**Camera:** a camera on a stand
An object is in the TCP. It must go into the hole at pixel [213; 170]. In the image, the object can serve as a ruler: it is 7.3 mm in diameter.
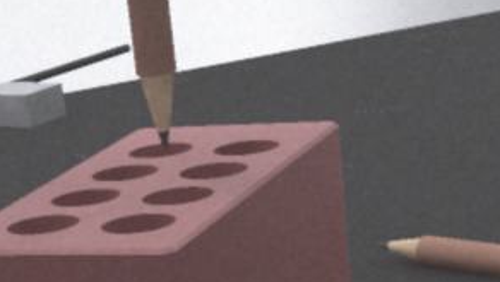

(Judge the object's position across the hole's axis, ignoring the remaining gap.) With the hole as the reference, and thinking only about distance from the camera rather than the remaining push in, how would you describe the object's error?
Closer to the camera than the target

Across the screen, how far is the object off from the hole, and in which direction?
8.2 mm to the left

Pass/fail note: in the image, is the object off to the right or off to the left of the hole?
Off to the left
